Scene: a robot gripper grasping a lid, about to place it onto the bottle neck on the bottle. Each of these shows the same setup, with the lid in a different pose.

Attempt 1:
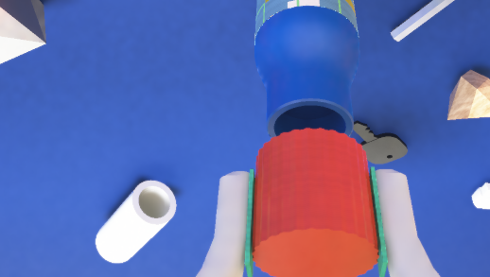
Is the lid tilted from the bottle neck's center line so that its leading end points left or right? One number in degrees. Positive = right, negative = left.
0
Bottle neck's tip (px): (309, 128)
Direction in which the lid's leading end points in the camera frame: [0.03, -0.72, 0.70]

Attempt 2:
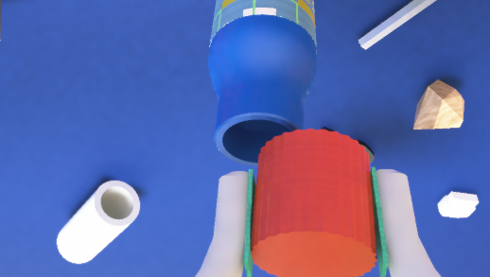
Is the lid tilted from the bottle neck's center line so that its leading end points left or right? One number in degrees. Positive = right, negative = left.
+2
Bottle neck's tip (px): (259, 142)
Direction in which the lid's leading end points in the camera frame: [0.07, -0.74, 0.67]

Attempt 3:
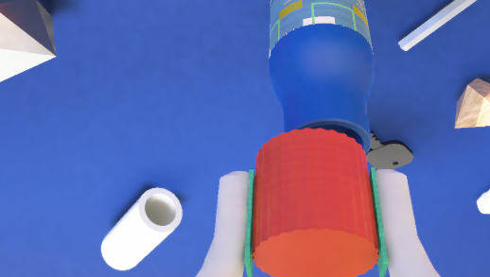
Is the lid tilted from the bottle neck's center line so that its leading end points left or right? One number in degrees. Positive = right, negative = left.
0
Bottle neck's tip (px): (327, 146)
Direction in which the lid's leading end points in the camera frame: [0.02, -0.72, 0.69]

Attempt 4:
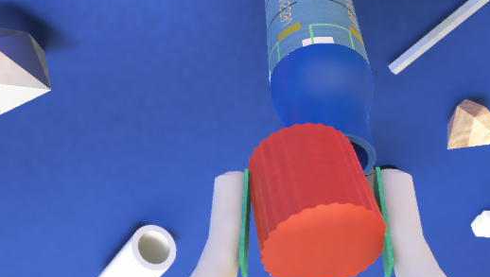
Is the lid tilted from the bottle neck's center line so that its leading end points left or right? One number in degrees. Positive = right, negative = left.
-8
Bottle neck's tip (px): (333, 162)
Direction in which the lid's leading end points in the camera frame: [-0.14, -0.55, 0.83]
